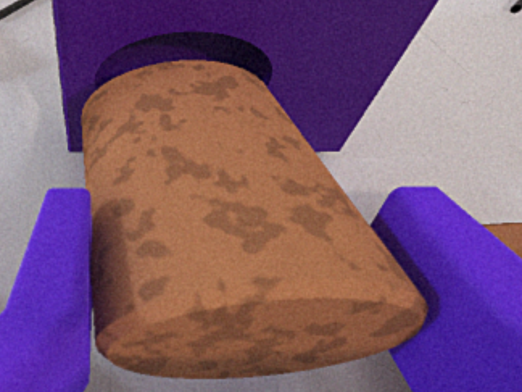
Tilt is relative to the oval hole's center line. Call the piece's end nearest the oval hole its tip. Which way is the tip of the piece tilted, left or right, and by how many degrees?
Left, 6 degrees

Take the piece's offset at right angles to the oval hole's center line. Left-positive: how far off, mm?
3 mm

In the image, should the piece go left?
No

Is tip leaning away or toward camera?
away
